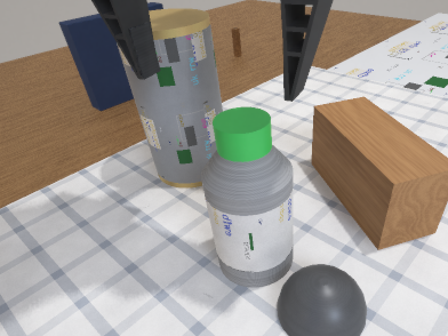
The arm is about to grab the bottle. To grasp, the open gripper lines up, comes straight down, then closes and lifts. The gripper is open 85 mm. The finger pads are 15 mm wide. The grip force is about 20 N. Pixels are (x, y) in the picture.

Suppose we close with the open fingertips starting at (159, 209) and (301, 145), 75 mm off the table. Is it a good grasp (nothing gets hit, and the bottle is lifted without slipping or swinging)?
Yes
